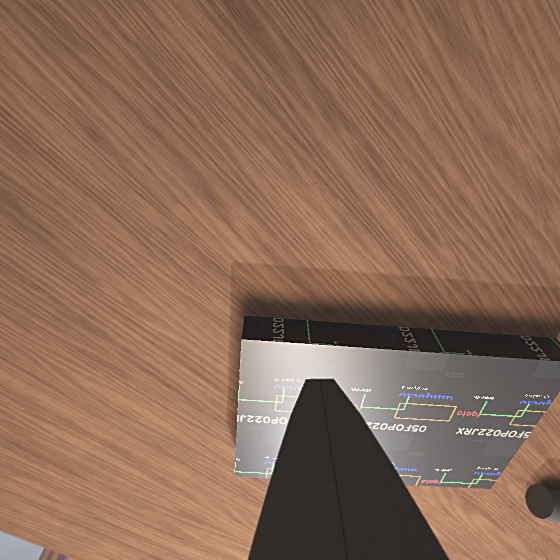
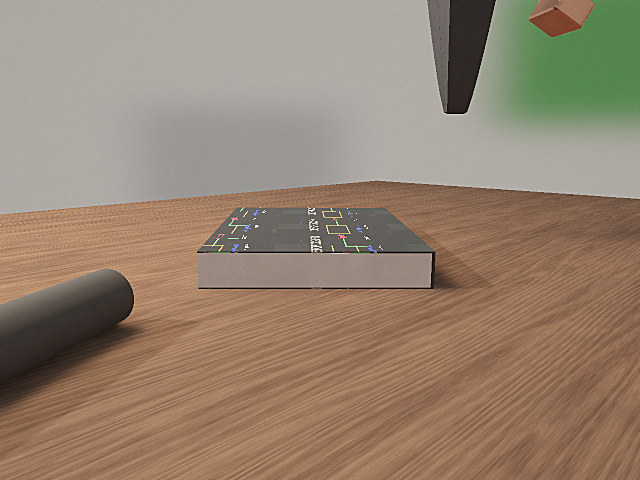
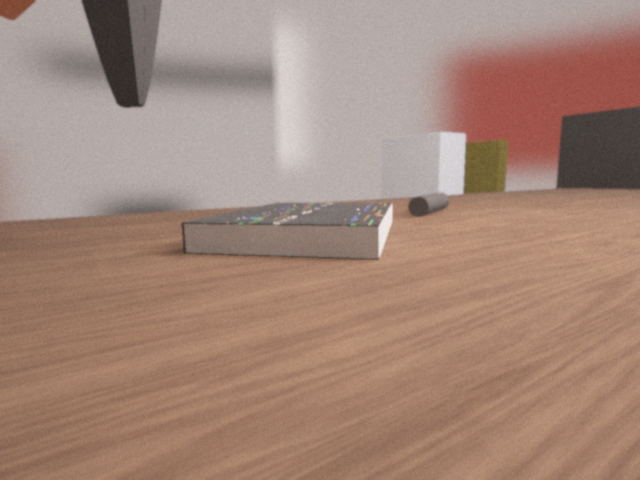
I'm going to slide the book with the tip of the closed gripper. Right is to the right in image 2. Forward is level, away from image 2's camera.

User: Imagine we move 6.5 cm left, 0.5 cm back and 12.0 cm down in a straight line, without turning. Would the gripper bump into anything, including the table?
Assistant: Yes.
